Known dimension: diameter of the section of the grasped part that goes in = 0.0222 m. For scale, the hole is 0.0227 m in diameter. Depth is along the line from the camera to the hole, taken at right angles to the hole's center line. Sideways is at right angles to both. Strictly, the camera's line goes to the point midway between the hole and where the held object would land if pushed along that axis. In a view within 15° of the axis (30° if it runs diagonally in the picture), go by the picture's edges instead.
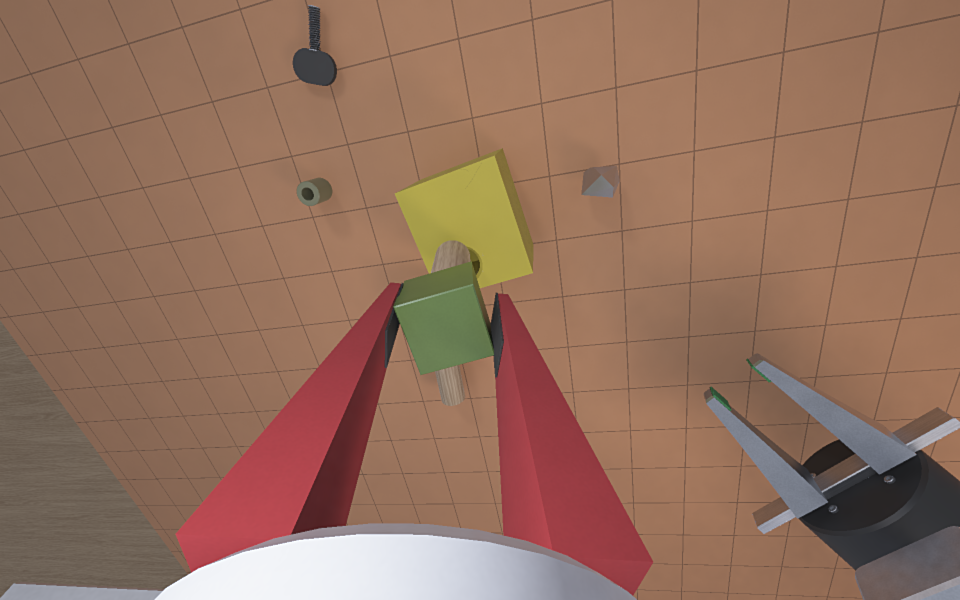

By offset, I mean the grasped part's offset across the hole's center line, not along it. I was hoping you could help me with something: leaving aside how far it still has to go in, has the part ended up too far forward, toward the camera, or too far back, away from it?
forward

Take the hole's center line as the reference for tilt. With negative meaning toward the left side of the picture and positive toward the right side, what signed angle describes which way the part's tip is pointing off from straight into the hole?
-6.8°

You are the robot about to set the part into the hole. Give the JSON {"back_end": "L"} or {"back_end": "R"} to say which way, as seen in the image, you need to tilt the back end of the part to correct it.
{"back_end": "L"}

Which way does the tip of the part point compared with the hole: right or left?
Left

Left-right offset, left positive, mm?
7.9 mm

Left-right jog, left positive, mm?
-7.9 mm

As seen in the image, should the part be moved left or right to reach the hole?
Right

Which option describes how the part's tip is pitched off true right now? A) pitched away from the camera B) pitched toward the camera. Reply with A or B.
A

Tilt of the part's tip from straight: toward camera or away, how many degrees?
Away, 7.7°

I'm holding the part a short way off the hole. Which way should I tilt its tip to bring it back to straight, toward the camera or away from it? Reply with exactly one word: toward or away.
toward
